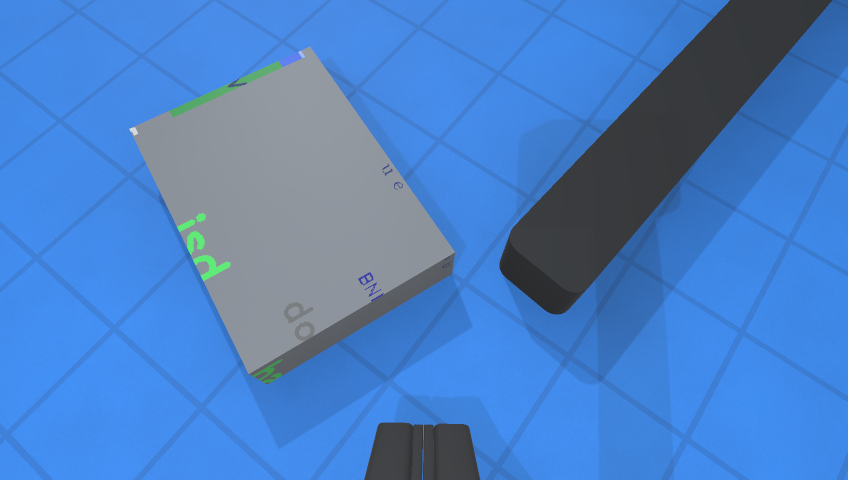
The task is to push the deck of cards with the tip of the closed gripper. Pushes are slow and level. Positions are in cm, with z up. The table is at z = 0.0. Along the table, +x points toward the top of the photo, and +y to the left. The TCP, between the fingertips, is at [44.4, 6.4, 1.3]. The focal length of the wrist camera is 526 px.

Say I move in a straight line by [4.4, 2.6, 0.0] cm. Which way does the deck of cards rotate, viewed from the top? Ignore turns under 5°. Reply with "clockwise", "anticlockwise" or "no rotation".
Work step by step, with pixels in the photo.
The push goes from [423, 448] to [335, 286].
In the photo, it goes mostly up.
The center of mass is at [290, 201]. Projected to the push's height, it's at [288, 196].
The push's line passes through the center of mass.
Pushing up, through the center of mass, slides it with almost no turn.
Answer: no rotation
